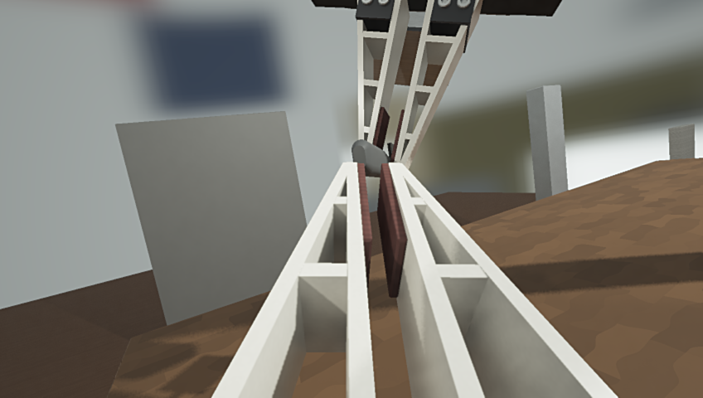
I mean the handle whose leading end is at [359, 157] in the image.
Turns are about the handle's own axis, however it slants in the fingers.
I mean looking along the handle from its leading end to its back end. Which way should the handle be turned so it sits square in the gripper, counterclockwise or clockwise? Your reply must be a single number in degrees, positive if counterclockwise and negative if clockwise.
-20
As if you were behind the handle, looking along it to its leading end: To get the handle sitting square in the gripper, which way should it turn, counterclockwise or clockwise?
counterclockwise
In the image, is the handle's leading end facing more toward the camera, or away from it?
toward
